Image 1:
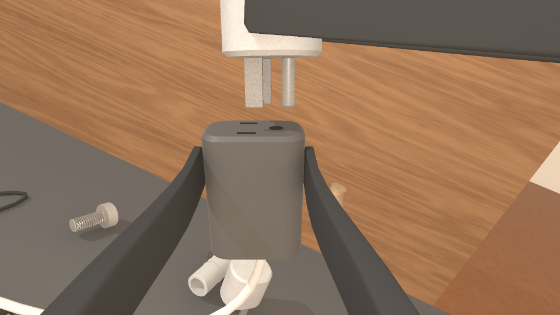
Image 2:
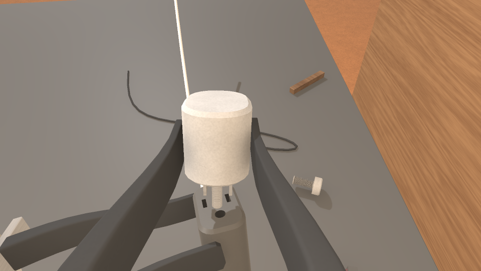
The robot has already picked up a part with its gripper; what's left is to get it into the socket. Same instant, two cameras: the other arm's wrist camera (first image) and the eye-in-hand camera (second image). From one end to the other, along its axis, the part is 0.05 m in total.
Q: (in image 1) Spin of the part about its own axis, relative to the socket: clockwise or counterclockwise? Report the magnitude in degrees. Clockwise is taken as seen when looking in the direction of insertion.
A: Clockwise, 13°
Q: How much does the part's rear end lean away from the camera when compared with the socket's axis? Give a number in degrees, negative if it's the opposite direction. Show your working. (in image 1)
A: If it were straight, the part would be seen about 77° from end-on
It's seen about 84° from end-on
Its rear end leans 84 - 77 = 7° away from the camera, so its leading end points toward the camera
=> +7
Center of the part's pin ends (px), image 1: (272, 106)
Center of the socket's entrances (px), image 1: (260, 128)
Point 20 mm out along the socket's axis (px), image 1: (260, 74)
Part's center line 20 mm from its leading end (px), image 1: (272, 49)
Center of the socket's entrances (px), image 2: (218, 206)
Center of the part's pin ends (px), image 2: (217, 198)
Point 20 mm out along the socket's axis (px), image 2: (212, 174)
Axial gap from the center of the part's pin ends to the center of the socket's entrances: 8.5 mm
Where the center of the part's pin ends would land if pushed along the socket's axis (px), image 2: (219, 212)
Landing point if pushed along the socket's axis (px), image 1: (272, 127)
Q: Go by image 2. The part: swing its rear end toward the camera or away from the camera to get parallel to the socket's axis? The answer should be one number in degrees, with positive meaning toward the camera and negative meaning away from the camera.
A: +1
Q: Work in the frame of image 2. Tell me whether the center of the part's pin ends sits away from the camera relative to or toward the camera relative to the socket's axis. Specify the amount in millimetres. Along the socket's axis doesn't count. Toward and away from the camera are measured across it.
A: Toward, 4.5 mm
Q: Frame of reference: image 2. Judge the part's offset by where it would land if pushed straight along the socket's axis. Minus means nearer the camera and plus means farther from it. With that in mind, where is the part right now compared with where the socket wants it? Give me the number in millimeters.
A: -4.5 mm
